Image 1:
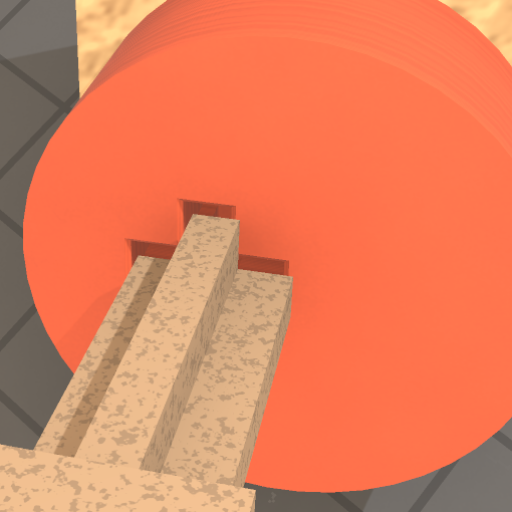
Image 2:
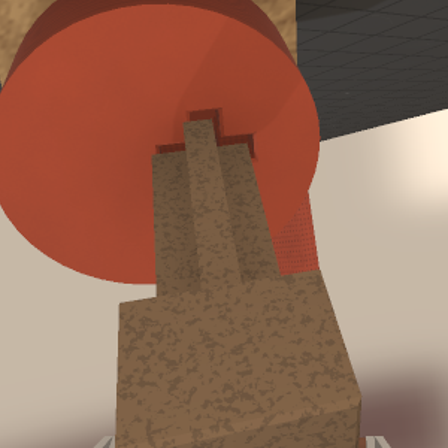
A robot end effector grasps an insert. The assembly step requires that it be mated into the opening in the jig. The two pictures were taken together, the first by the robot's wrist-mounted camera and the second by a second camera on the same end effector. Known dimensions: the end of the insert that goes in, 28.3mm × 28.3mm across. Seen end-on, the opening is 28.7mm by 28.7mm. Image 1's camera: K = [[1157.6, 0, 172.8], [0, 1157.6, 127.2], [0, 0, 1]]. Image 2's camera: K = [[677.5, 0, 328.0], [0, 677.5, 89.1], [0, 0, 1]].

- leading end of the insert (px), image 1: (215, 282)
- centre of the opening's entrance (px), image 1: (205, 273)
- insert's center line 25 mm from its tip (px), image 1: (183, 361)
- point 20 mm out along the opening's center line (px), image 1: (178, 339)
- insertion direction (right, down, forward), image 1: [0.25, -0.45, 0.86]
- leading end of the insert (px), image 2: (200, 158)
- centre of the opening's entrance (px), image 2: (208, 153)
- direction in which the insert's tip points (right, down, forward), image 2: [-0.24, -0.48, 0.85]
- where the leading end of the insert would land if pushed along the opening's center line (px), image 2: (200, 154)
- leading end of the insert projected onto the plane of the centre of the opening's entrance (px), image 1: (218, 275)

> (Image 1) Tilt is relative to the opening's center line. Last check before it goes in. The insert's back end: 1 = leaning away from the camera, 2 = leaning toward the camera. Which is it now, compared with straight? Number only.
2

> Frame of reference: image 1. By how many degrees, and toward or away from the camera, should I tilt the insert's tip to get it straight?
3 degrees, toward the camera.

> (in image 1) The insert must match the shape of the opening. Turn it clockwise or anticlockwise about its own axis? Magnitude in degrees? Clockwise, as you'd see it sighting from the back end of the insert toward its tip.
0°
